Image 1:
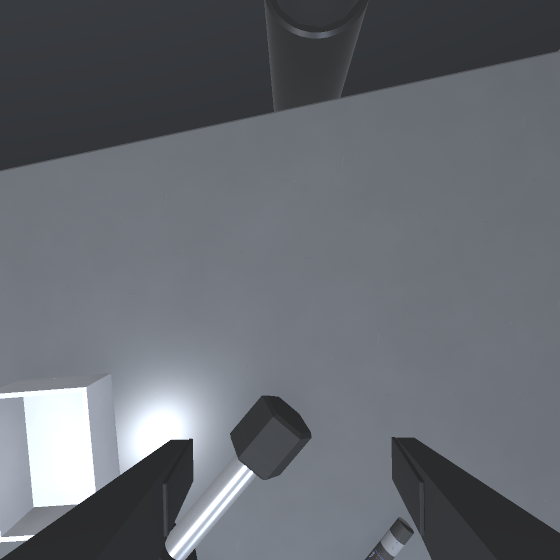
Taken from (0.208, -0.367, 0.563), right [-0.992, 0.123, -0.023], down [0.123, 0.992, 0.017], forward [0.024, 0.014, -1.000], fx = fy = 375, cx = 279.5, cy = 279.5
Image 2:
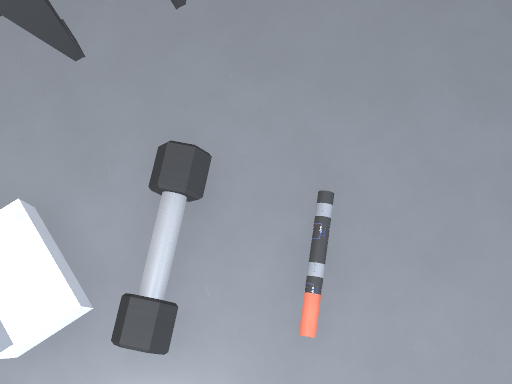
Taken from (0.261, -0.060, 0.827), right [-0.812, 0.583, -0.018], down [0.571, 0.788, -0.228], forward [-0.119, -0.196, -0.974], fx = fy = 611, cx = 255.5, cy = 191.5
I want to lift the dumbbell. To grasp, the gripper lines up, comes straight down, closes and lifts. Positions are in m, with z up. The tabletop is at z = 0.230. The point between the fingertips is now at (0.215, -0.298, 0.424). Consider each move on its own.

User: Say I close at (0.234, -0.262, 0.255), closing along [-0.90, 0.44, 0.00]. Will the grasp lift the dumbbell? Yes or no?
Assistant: No

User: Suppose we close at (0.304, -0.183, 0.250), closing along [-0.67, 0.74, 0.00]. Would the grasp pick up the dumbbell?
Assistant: Yes

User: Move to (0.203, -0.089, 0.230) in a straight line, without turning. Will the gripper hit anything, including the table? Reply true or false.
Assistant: true
